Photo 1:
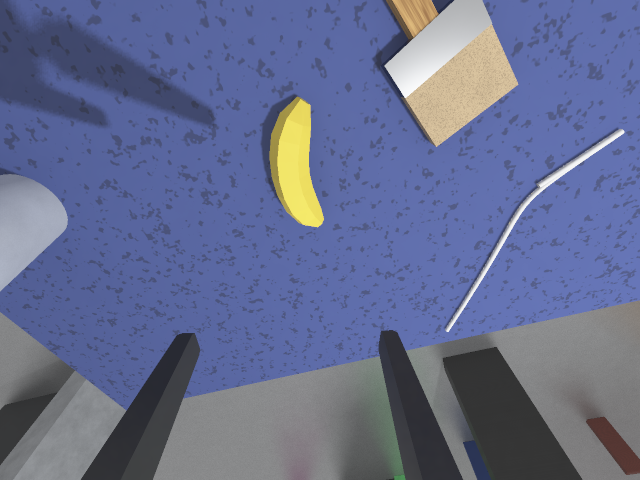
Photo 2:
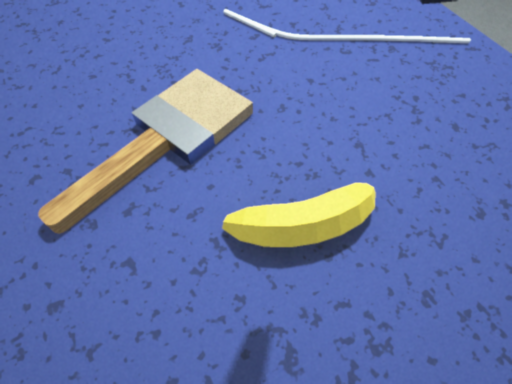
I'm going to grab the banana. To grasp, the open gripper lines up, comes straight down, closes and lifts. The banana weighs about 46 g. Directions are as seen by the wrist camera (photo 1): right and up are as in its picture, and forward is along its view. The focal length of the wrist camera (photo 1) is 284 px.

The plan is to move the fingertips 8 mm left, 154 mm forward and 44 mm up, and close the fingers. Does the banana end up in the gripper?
No.
